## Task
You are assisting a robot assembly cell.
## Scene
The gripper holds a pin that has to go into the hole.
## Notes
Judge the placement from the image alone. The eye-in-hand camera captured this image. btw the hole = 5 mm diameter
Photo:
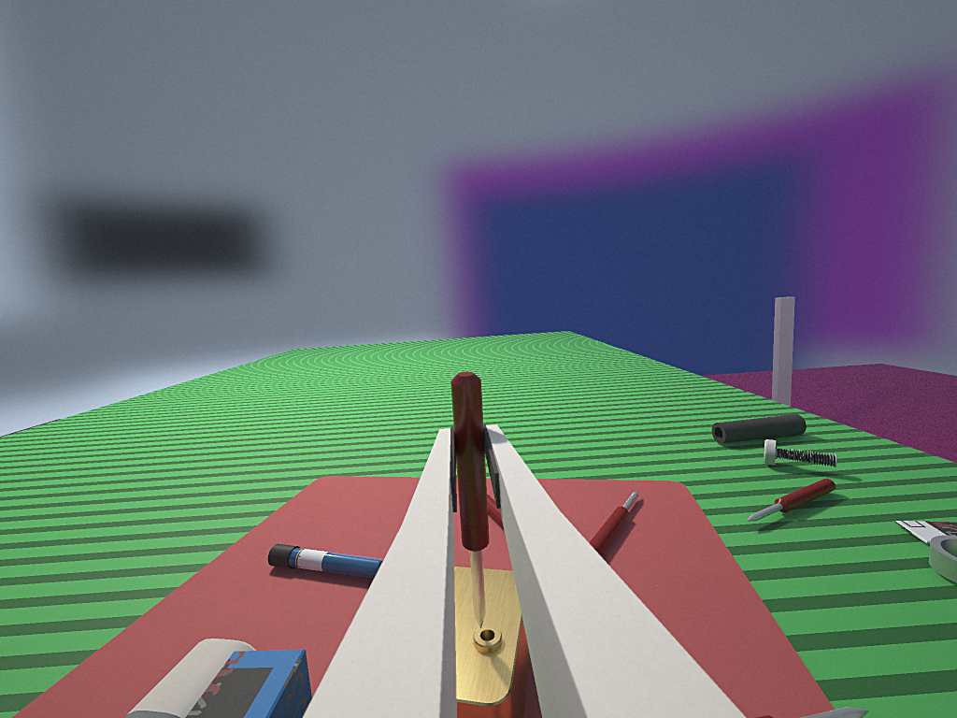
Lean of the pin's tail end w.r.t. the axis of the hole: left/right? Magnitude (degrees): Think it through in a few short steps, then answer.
Leading end at (480, 627)
50 mm back along its center line: (472, 493)
If it were straight, that would be at (470, 483)
The difference has a component of 1.5 px right
At about 3.27 px/mm, that's 1.5 / 3.27 = 0.5 mm
Its tail end leans asin(0.5 / 50) = 1° that way, so its leading end points left
So: 1° right
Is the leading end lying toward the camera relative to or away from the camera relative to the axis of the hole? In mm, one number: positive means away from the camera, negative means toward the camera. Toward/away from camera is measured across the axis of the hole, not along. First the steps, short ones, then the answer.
Leading end at (480, 627), hole at (487, 635)
Gap along the axis ≈ 2.8 mm
Pushed straight in, it lands at (481, 634)
Its miss has a component of 0.8 px away from the camera
Scale that way ≈ 2.34 px/mm
Offset = 0.8 / 2.34 = 0.3 mm
So: +0.3
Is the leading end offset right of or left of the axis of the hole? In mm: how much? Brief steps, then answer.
Leading end at (480, 627), hole at (487, 635)
Gap along the axis ≈ 2.8 mm
Pushed straight in, it lands at (481, 634)
Its miss has a component of 6.3 px left
Scale that way ≈ 3.03 px/mm
Offset = 6.3 / 3.03 = 2.1 mm
So: 2.1 mm left
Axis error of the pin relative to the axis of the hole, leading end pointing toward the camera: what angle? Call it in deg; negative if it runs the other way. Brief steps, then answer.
If it were straight, the pin would be seen about 50° from end-on
It's seen about 43° from end-on
Its tail end leans 50 - 43 = 7° toward the camera, so its leading end points away from the camera
So: -7
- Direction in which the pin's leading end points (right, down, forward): [0.05, 0.96, 0.27]
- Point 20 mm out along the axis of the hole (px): (483, 579)
